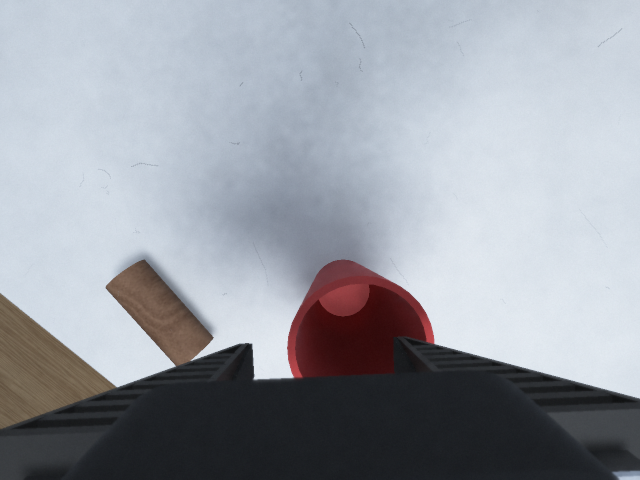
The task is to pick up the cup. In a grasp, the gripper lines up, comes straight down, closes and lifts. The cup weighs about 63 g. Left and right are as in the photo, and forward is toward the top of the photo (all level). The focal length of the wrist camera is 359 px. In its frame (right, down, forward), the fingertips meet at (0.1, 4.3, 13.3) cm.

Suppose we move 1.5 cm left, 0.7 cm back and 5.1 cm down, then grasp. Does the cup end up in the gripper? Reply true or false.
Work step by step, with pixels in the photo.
Open fingertips: (241, 331) and (342, 326)
Their height above the table: 8.5 cm
Way in: clear.
The fingers overlap it by 2.7 cm from their tips.
Width at the pads: 0.7 cm
Once gripped, the pads press on it about 10° from head-on.
Weight: about 63 g
Center of mass: (349, 310), 2.9 cm horizontally from the middle of where it's gripped
The pads can hold that.
Answer: true

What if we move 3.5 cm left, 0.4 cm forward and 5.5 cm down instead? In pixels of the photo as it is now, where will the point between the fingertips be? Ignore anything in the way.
(255, 305)

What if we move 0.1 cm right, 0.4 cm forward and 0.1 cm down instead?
(327, 344)

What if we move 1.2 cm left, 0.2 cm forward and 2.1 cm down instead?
(294, 332)

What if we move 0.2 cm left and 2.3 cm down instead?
(318, 334)
